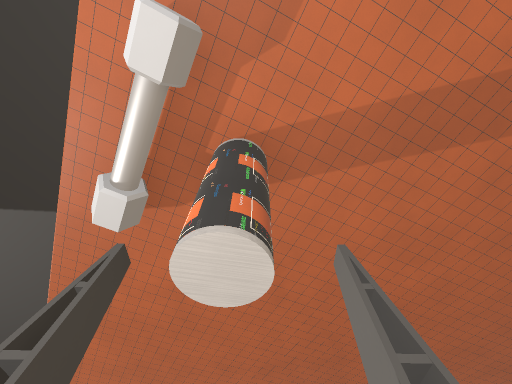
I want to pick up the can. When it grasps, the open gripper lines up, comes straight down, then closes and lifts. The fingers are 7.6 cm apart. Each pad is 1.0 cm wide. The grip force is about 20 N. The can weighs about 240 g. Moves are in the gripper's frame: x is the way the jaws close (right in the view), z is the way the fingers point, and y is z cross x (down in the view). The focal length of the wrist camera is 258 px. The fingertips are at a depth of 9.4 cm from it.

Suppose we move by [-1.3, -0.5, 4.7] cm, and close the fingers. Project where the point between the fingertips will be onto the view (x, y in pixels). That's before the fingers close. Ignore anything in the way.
[213, 182]

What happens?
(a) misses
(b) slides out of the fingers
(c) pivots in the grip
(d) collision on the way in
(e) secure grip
a

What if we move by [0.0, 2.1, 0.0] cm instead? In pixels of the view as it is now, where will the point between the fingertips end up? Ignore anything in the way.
[233, 293]

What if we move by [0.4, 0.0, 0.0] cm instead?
[241, 254]

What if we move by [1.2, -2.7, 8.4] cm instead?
[262, 120]

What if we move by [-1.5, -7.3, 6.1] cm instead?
[201, 27]
